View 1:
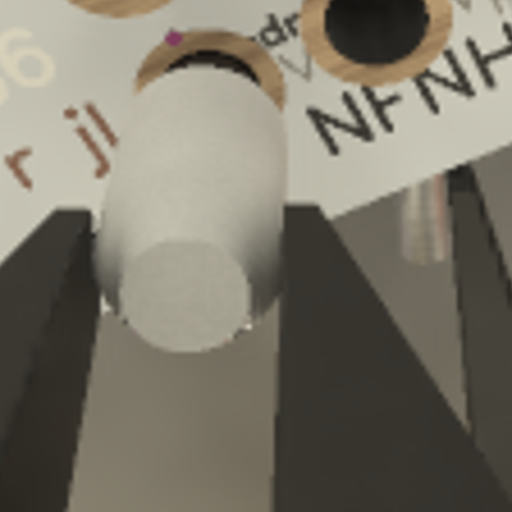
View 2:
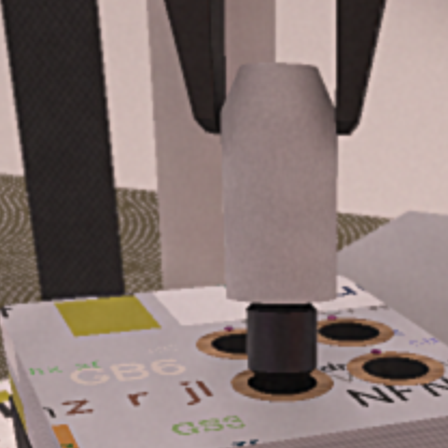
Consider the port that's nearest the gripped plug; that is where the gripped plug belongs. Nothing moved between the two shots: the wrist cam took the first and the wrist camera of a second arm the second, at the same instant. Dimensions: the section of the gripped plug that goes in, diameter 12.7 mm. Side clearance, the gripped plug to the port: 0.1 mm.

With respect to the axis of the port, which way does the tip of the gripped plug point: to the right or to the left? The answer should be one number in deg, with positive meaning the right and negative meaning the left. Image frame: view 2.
0
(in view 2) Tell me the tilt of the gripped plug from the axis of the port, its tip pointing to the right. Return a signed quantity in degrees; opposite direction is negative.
0
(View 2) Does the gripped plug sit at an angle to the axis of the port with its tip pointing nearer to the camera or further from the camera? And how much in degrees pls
nearer, 10°
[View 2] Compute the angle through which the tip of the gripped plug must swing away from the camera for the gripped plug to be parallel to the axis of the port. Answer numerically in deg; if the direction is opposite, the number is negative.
10
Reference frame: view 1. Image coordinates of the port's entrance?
[210, 93]
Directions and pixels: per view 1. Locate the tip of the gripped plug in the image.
[210, 98]
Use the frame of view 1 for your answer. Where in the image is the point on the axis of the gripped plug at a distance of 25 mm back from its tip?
[199, 184]
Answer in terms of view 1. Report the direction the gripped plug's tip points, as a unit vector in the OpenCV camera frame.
[-0.05, -0.43, 0.90]
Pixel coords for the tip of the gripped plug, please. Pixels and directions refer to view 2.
[282, 377]
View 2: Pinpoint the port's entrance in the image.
[282, 382]
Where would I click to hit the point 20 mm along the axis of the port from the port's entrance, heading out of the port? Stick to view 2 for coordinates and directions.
[281, 271]
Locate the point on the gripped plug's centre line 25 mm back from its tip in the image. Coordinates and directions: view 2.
[280, 231]
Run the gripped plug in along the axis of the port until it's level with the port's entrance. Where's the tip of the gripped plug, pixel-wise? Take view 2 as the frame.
[282, 382]
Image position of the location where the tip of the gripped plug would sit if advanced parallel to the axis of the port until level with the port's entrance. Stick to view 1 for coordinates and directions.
[210, 93]
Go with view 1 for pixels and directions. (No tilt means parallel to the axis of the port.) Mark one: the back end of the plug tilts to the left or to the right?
left
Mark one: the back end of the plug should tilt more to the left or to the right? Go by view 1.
right
